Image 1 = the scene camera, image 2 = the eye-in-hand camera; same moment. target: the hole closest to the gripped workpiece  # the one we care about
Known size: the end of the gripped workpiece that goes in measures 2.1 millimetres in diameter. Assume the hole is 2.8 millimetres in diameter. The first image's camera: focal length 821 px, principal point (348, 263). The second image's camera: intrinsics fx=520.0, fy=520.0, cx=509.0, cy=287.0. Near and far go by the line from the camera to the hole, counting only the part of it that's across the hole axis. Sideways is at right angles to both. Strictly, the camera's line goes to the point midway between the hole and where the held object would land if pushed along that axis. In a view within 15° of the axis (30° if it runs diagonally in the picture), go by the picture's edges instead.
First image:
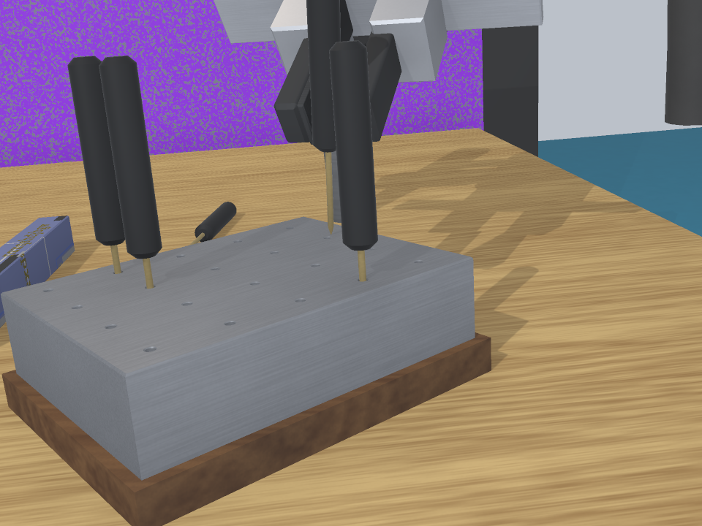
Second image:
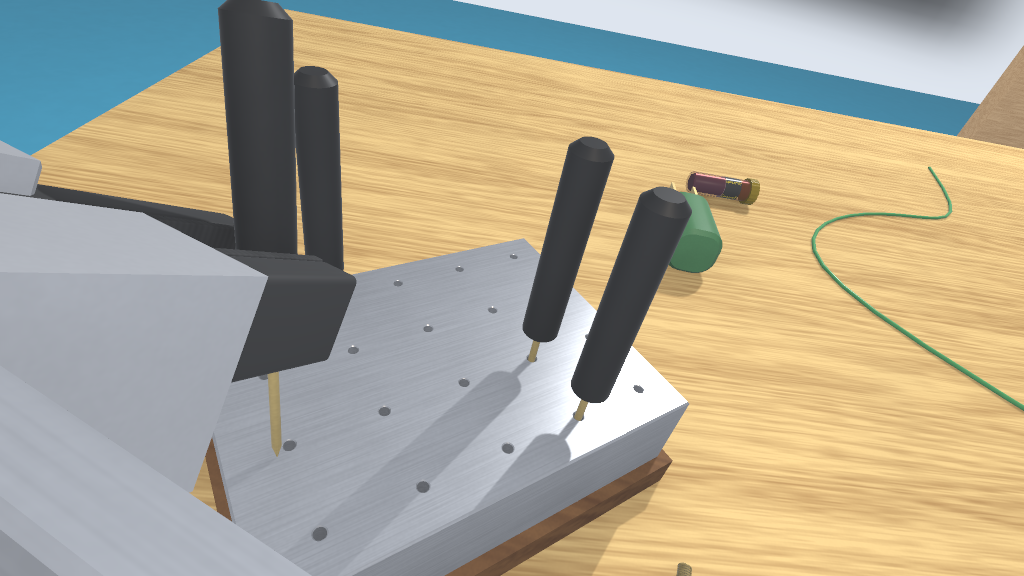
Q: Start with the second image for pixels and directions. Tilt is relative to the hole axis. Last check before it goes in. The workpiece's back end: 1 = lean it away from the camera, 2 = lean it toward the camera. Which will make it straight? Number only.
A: 2
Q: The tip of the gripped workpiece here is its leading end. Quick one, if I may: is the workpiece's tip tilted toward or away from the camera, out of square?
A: Toward
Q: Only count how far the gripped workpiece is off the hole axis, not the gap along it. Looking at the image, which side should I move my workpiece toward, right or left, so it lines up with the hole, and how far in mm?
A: Right, 2.8 mm
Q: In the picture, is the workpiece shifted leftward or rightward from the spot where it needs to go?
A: It's shifted leftward.
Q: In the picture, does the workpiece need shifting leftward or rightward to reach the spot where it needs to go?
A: It needs shifting rightward.
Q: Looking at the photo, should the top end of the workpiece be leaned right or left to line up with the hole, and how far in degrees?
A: Left, 5°
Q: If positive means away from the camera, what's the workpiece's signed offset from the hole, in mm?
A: -2.2 mm
